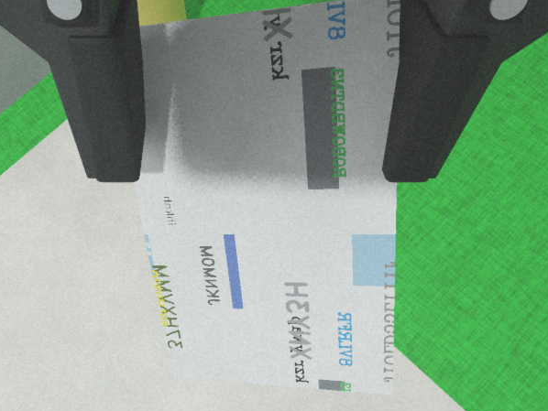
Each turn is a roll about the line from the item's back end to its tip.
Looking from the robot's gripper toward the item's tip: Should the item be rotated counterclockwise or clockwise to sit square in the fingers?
Counterclockwise
